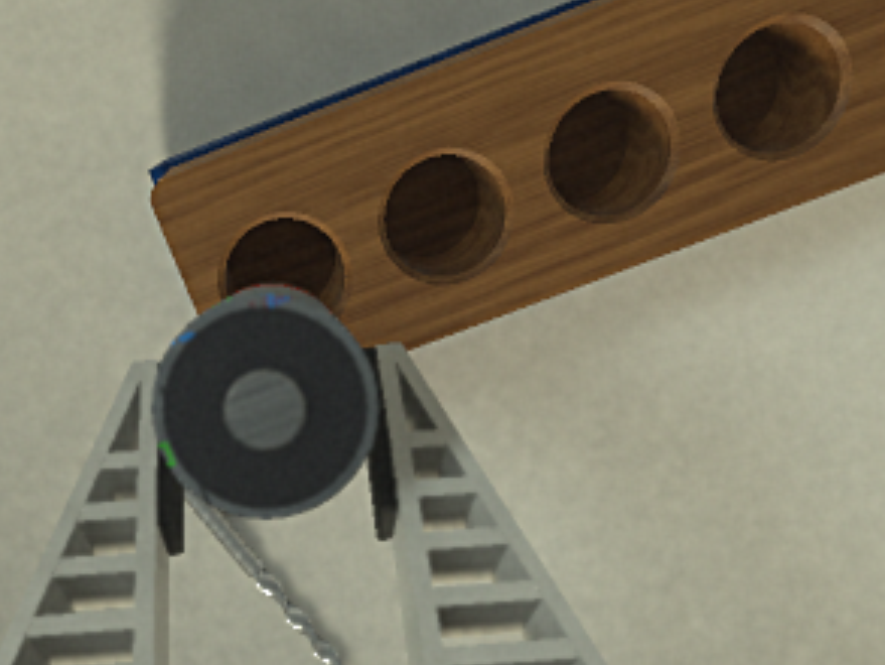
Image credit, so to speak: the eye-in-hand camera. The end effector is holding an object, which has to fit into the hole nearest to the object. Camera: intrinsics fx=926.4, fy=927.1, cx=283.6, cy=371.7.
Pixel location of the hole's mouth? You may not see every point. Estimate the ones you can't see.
[285, 279]

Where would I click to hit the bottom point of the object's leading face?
[274, 405]

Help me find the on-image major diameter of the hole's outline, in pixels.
121 px

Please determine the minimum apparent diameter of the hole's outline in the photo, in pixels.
118 px

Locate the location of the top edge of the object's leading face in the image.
[274, 280]

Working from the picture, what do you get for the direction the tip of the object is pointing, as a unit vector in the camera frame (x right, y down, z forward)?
[0.00, -0.12, 0.99]

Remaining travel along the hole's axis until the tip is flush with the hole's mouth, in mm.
Unclear from nearly end-on: probably 20 to 38 mm. A look from the side would settle it.

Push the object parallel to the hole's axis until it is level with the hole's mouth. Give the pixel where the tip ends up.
[271, 310]

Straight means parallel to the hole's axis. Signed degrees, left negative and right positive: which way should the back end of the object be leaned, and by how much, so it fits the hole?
+2.2°

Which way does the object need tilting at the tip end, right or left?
Left

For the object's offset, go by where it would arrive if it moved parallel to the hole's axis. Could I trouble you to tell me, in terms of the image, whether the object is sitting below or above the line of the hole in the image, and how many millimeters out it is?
Below, 5.9 mm

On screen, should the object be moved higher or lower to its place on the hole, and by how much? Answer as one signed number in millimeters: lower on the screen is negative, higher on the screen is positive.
+5.9 mm

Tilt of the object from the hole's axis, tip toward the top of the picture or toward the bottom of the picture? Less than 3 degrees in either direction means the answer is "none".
Down

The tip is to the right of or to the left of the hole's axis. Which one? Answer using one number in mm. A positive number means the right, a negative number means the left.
-2.7
